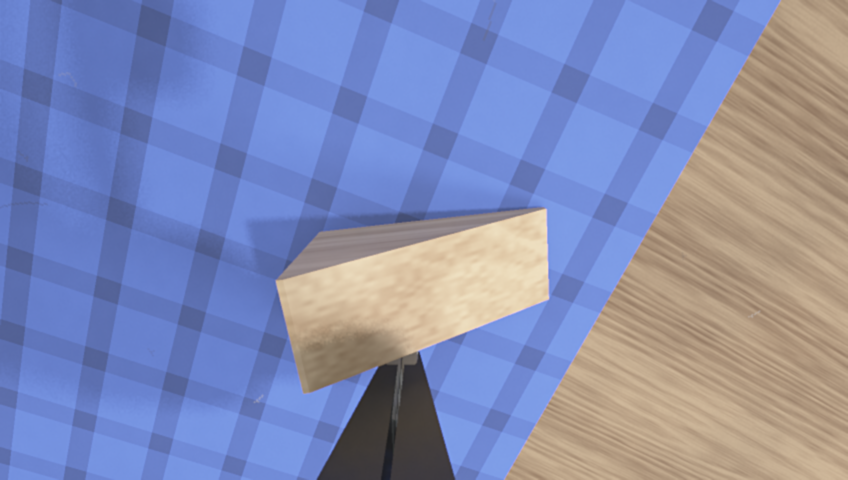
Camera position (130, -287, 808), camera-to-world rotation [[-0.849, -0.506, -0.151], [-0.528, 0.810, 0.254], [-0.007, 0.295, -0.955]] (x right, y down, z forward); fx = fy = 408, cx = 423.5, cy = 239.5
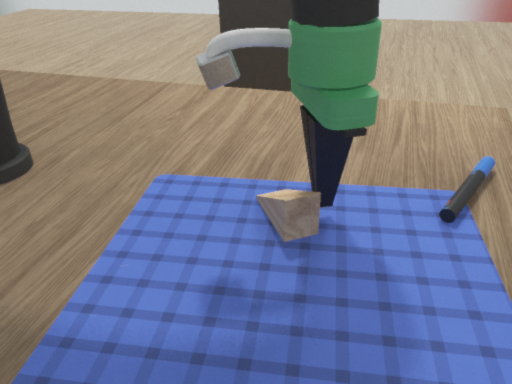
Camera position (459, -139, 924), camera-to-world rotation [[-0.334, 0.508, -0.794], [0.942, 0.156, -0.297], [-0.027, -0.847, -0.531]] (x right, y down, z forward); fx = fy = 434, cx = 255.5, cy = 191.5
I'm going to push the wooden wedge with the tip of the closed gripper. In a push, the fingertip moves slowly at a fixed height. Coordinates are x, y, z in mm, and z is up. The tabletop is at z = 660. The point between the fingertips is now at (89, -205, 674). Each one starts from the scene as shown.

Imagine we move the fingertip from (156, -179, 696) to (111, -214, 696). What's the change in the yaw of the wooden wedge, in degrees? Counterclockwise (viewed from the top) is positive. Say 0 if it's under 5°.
7

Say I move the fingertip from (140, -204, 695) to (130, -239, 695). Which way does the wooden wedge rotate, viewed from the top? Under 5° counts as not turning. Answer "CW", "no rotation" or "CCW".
CW

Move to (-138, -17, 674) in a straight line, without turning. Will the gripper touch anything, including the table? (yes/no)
no

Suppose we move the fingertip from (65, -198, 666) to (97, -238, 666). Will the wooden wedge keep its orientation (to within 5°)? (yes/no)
no

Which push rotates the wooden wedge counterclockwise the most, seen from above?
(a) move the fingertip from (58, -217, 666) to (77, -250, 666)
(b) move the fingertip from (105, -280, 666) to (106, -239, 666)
(a)

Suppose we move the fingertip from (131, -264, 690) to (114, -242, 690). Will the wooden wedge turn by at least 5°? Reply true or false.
false

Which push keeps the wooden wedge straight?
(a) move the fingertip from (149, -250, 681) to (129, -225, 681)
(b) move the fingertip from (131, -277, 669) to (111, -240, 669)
(b)

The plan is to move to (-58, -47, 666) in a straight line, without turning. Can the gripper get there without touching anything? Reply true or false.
false
